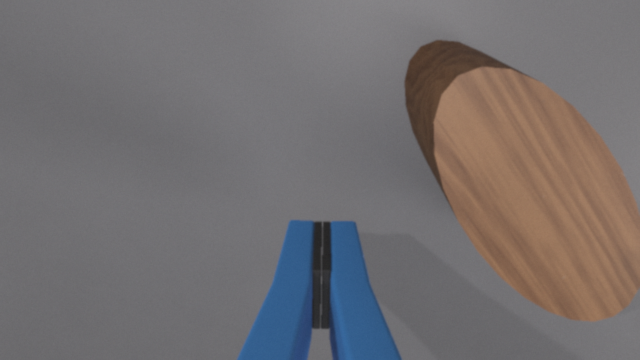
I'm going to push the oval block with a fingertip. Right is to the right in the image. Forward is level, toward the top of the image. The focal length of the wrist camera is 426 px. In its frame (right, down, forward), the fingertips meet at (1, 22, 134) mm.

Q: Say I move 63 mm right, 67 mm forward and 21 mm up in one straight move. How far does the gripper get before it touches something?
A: About 30 mm

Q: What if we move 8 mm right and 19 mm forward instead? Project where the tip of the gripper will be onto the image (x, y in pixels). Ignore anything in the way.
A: (349, 195)

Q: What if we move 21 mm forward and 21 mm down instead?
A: (322, 162)

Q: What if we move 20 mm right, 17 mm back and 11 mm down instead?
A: (379, 271)

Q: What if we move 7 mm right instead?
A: (345, 248)
